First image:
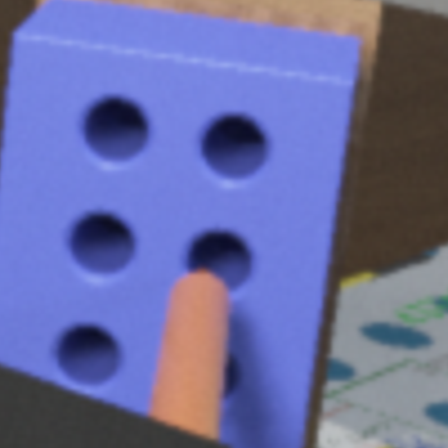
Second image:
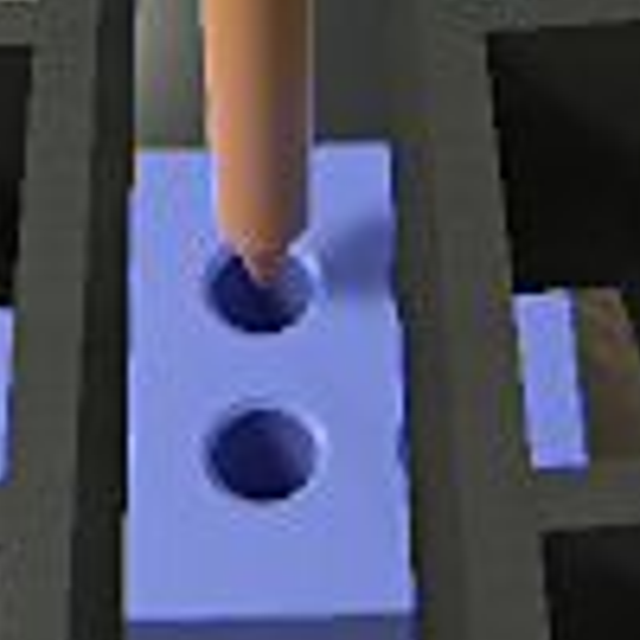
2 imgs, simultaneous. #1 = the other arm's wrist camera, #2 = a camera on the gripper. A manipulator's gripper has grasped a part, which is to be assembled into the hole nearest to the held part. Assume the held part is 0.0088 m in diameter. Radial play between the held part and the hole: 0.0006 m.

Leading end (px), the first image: [203, 271]
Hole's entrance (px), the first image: [218, 265]
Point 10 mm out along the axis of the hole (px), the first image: [212, 283]
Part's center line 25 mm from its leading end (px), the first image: [196, 323]
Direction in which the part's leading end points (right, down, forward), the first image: [0.11, -0.20, 0.97]
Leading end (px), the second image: [263, 285]
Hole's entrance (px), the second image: [262, 285]
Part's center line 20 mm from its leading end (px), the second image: [261, 186]
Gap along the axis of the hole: 0.43 cm
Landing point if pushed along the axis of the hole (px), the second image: [263, 302]
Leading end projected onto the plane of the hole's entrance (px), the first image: [206, 264]

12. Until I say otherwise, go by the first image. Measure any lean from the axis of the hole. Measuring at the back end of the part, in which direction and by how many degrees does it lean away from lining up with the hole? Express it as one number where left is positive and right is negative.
-3°

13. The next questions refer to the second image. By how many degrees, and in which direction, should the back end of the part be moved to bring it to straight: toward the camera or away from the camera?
3°, toward the camera
